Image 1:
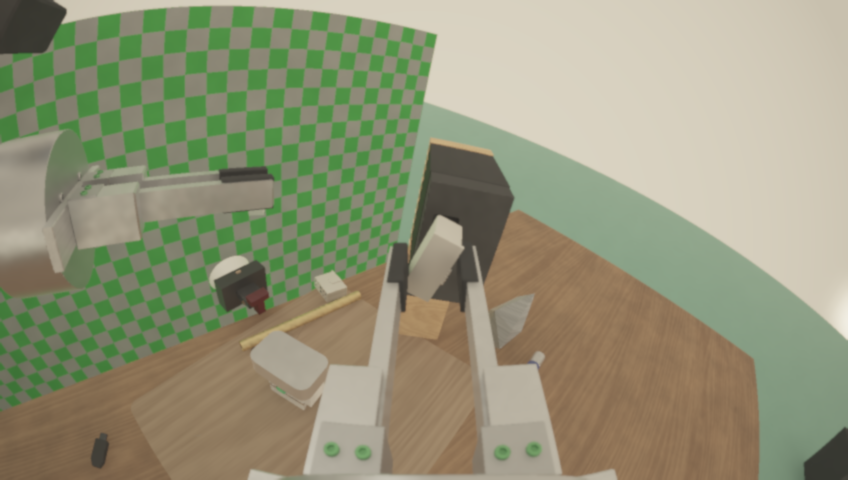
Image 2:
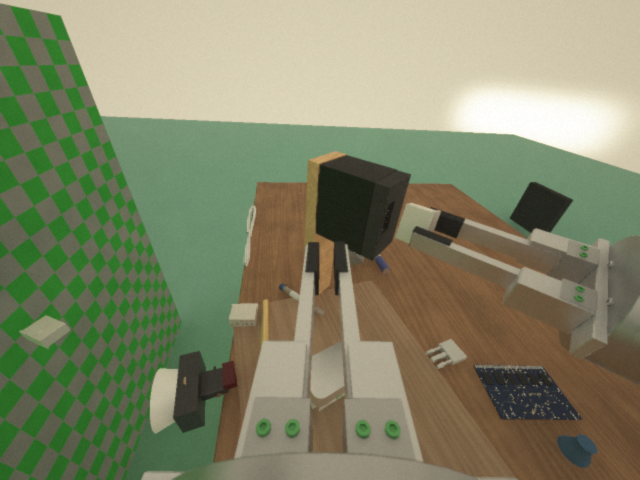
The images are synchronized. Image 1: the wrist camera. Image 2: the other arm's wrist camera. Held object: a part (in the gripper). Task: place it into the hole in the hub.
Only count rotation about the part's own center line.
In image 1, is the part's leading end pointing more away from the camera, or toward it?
Away
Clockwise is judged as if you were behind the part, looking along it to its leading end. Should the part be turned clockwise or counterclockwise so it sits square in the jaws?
Counterclockwise
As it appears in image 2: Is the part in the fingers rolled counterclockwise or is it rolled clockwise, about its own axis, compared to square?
Clockwise
